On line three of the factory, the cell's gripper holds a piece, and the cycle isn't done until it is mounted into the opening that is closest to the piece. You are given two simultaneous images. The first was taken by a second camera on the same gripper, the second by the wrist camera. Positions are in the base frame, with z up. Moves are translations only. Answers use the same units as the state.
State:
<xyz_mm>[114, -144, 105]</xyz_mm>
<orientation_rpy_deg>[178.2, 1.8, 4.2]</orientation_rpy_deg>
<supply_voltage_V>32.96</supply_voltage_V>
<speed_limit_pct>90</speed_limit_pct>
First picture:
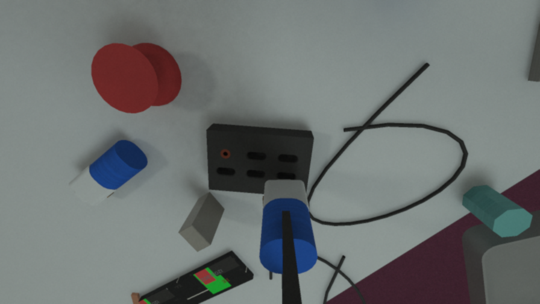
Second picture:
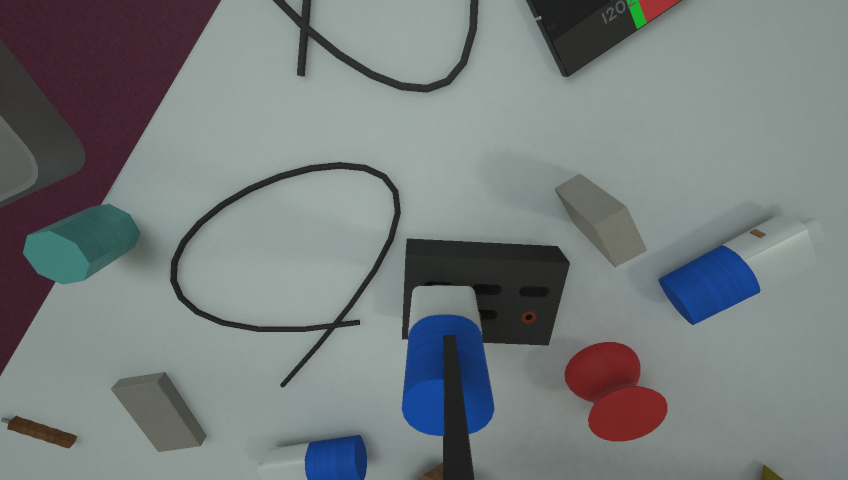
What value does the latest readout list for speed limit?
90%
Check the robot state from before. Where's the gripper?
[114, -144, 105]
